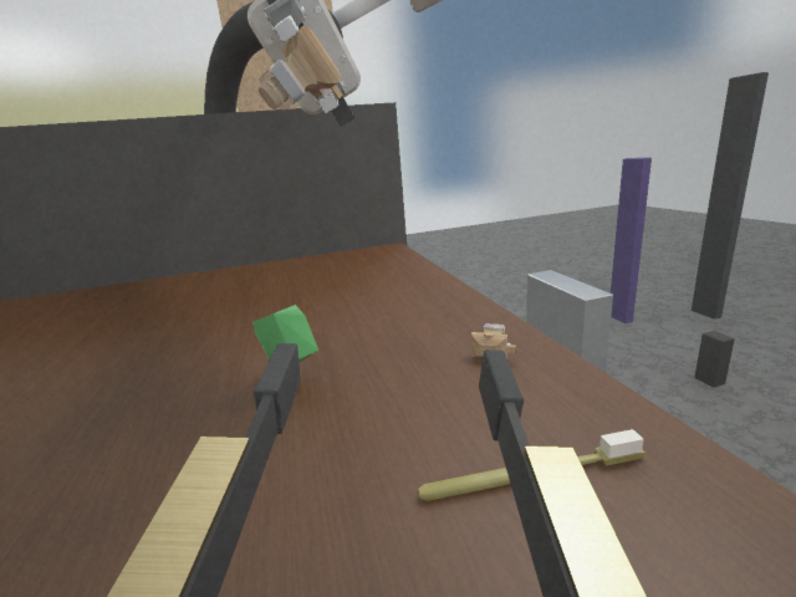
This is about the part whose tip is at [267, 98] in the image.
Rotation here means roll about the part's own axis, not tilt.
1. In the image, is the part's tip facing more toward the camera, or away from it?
Toward
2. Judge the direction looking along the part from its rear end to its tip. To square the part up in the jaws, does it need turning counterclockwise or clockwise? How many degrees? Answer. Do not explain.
Counterclockwise, 9 deg
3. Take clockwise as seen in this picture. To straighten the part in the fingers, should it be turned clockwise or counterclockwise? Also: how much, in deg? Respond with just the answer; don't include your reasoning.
Clockwise, 9 deg
